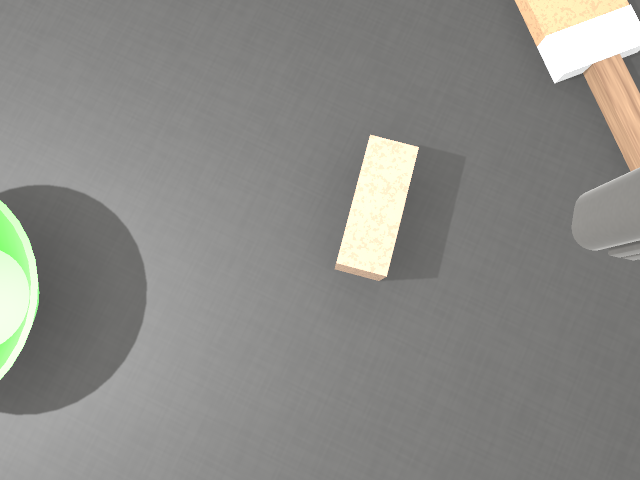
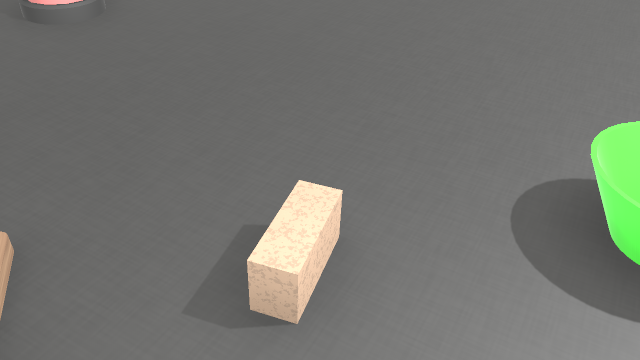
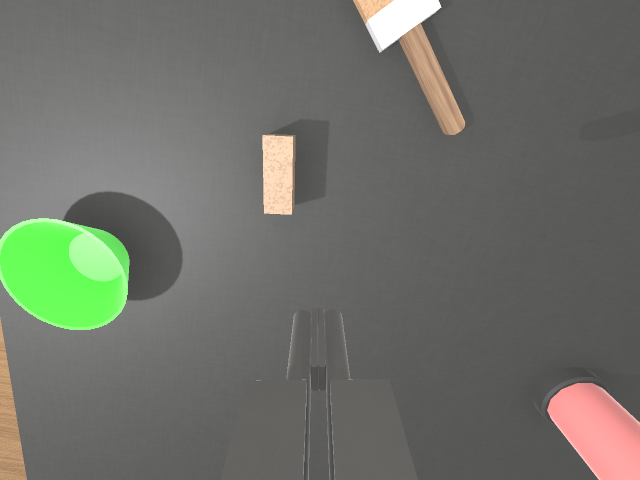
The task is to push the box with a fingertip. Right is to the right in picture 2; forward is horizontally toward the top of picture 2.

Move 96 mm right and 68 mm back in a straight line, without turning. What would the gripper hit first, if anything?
Nothing
